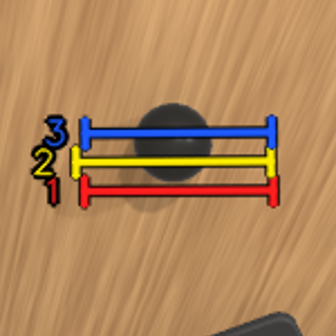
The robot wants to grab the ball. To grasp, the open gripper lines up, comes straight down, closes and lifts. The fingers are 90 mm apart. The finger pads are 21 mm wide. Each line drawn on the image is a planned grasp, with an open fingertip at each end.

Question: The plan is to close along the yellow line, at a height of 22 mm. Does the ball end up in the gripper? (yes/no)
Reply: yes
